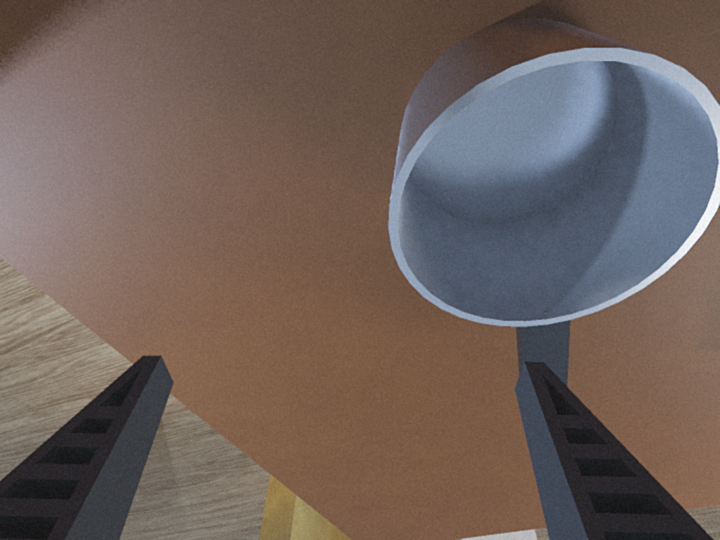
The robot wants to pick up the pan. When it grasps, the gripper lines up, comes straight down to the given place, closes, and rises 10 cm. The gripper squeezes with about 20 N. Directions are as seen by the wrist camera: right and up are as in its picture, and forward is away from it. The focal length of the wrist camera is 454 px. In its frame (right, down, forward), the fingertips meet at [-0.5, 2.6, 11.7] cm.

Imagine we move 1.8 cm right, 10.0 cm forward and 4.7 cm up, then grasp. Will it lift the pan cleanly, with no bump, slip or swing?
No.
